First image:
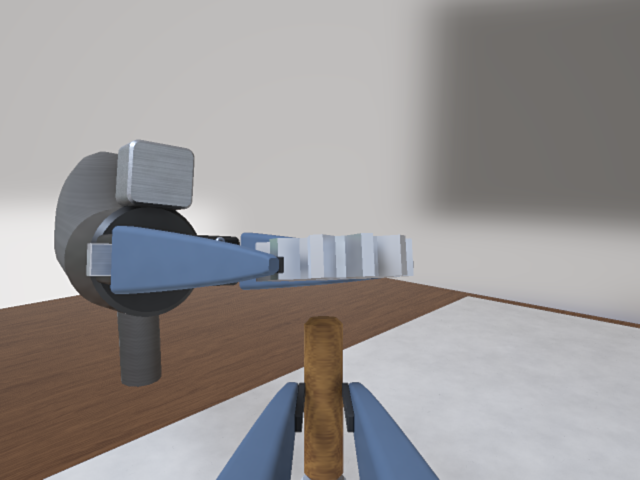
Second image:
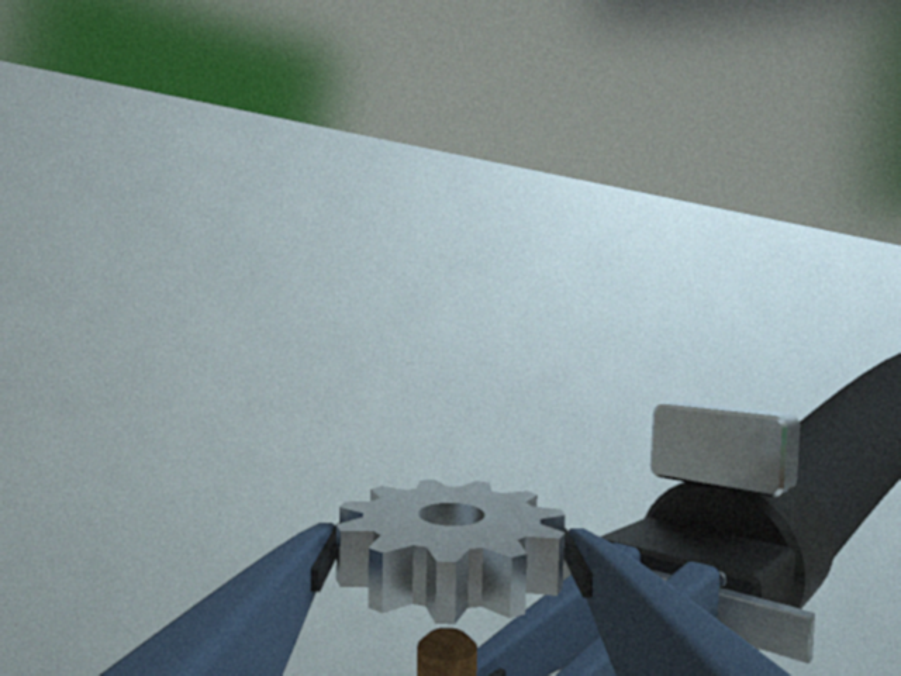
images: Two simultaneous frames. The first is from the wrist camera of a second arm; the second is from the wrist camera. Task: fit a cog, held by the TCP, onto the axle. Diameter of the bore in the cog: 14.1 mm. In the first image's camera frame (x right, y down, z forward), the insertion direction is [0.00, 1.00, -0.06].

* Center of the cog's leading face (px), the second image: (450, 566)
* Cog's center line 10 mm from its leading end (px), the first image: (333, 246)
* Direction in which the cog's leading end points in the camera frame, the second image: [-0.02, 1.00, 0.10]
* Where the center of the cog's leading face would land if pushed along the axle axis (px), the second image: (448, 623)
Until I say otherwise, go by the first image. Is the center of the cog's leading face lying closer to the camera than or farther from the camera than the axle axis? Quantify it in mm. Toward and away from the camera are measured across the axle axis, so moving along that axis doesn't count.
Closer, 4.6 mm
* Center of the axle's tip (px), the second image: (447, 636)
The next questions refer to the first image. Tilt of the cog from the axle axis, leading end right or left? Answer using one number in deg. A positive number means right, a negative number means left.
2
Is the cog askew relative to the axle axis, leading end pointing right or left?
Right
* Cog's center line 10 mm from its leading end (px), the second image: (451, 520)
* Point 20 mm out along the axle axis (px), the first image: (323, 254)
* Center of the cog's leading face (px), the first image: (334, 278)
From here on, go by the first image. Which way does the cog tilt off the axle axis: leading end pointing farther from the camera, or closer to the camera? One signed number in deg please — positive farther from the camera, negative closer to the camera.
-2
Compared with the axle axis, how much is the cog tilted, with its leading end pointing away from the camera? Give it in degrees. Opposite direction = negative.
-2
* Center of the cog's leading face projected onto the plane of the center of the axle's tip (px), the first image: (334, 318)
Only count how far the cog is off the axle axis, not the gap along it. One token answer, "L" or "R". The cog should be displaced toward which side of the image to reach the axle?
L
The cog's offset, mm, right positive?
3.5 mm
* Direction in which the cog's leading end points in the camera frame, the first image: [0.04, 0.99, -0.10]
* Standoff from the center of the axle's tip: 12.3 mm
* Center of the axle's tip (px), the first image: (323, 317)
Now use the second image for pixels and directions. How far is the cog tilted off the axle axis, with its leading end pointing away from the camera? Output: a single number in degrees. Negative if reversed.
3
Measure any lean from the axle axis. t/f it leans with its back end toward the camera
true
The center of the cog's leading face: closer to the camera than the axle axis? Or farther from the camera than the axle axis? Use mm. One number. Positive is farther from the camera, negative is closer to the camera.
5.7
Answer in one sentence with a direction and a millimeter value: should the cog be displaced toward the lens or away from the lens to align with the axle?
It should be displaced 5.7 mm toward the lens.
